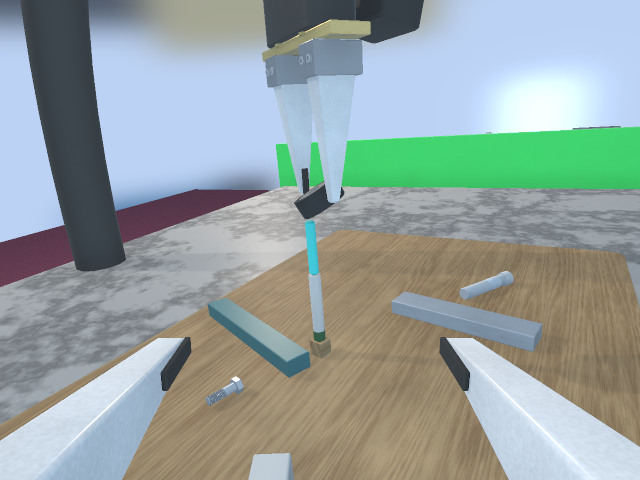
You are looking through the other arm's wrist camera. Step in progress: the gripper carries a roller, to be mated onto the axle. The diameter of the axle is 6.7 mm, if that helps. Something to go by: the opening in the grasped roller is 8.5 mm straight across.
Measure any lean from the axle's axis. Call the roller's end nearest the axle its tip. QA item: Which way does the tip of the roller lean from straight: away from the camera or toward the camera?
The tip leans 4° toward the camera.

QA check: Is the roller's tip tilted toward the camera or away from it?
The tip is tilted 4° toward the camera.

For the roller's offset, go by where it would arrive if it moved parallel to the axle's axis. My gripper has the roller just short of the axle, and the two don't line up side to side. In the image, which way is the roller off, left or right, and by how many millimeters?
Right, 11 mm

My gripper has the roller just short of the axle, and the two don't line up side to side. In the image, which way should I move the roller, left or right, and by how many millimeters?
Left, 11 mm

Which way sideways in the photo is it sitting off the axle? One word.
right

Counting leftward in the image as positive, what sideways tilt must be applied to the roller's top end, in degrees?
-29°
